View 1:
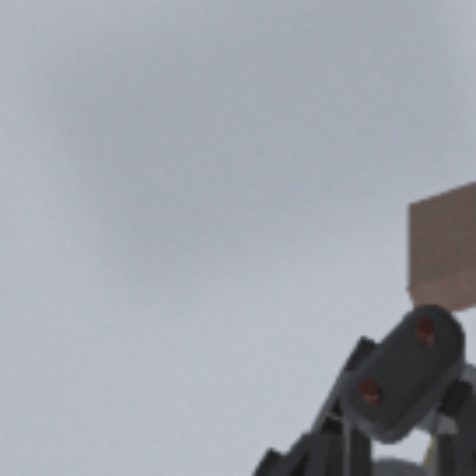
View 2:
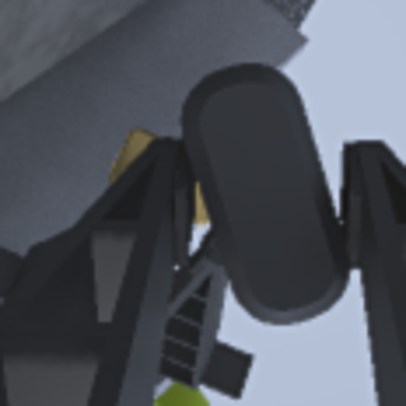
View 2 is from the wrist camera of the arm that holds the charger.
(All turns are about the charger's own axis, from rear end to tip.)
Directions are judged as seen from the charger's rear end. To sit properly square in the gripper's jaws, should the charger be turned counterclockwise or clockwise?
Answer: clockwise
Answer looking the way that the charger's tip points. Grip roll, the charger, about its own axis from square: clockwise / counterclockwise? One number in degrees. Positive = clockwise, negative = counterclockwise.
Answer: -18
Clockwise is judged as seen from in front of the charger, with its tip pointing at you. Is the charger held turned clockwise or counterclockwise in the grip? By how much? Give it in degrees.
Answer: clockwise, 18 deg
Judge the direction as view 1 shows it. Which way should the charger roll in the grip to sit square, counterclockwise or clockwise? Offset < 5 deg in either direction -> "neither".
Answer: counterclockwise
